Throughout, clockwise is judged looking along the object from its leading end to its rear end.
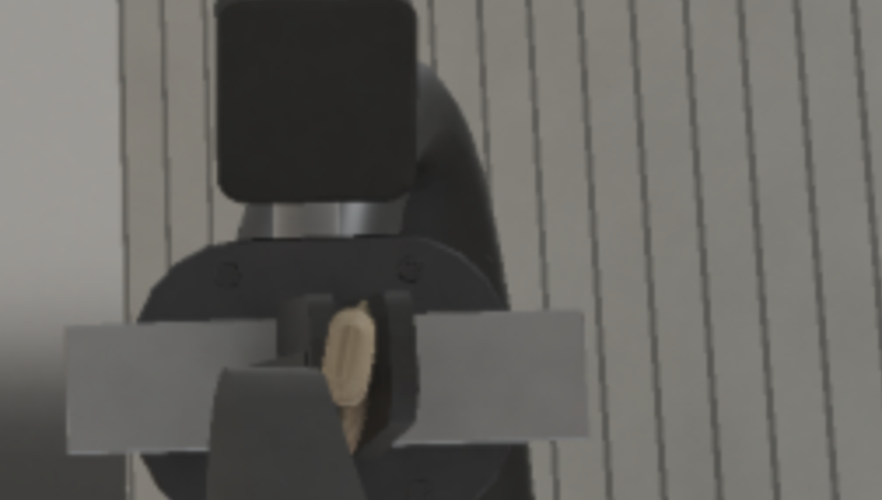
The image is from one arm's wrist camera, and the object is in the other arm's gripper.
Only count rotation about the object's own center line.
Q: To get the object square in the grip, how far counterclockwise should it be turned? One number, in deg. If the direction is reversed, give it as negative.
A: 12
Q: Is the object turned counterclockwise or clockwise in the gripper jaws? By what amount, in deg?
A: Clockwise, 12°
